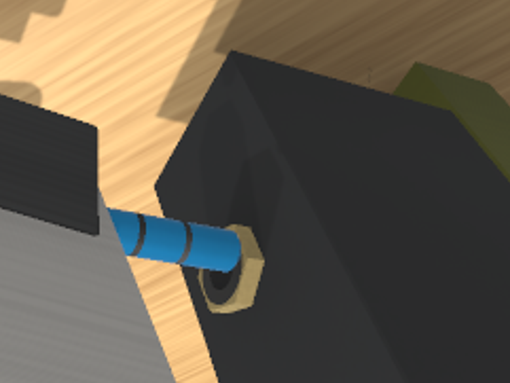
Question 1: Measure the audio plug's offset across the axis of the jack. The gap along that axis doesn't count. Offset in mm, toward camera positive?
4.6 mm
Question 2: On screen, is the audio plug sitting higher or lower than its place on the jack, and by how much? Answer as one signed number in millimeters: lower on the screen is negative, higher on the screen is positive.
+2.7 mm
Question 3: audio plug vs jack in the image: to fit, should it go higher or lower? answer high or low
low
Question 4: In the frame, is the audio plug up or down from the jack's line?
It's up from the line in the frame.
